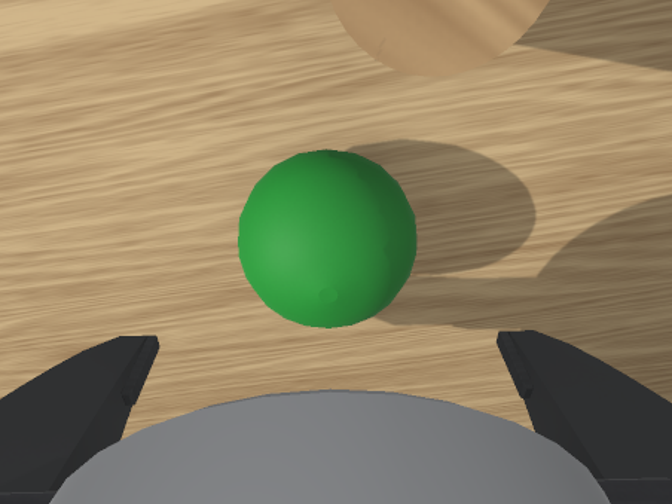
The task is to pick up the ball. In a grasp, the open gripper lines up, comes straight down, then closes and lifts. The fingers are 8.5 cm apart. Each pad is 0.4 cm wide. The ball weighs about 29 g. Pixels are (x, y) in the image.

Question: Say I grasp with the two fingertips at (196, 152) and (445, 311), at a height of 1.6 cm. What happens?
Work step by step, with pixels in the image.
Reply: Way in: clear.
The fingers overlap it by 2.9 cm from their tips.
Width at the pads: 4.5 cm
Once gripped, the pads press on it about 10° from head-on.
Weight: about 29 g
Center of mass: (327, 238), 0.3 cm horizontally from the middle of where it's gripped
The pads can hold that.
Answer: It's held firmly, and lifts cleanly.
